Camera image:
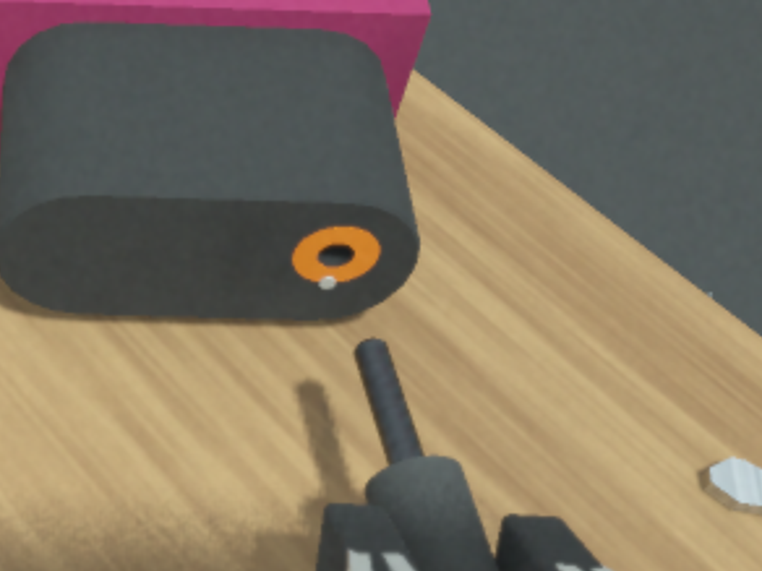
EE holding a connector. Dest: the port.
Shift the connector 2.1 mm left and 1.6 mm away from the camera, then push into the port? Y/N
No. Swing the connector's rear end 6.9° left and 2.2° toward the camera, pivoting on its tip. Then make that move, and guide it straight in.
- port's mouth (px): (335, 255)
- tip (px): (368, 345)
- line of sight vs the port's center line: 50.7°
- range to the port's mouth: 15.4 cm
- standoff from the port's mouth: 15.3 mm
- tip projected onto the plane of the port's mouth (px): (351, 244)
